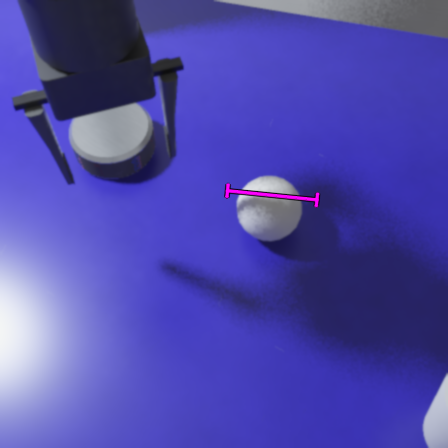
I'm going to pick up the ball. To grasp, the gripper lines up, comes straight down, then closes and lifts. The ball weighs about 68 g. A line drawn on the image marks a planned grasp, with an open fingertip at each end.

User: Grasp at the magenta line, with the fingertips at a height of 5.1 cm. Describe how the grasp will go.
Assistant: It slips out of the fingers as they lift.
